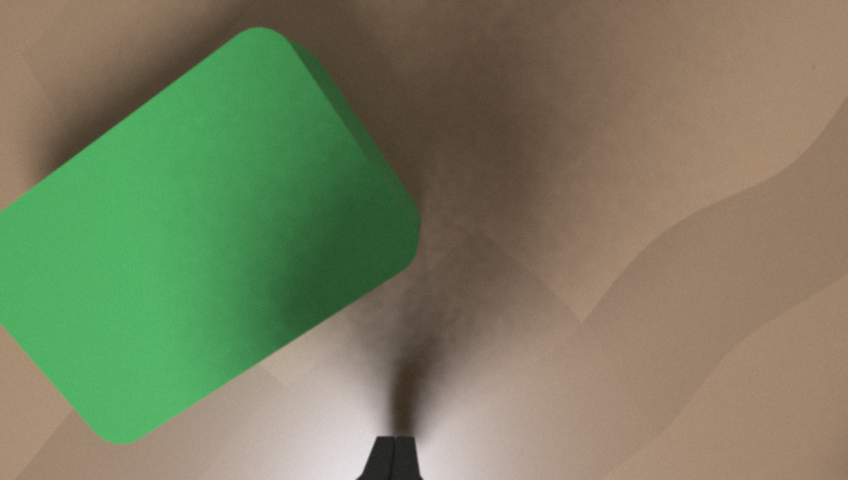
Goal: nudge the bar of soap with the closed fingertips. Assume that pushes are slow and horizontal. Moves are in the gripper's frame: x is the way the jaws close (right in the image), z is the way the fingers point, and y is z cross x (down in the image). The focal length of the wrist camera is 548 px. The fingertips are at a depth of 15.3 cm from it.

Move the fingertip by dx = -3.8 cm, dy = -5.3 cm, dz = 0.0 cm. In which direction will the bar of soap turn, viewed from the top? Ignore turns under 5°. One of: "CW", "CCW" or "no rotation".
no rotation
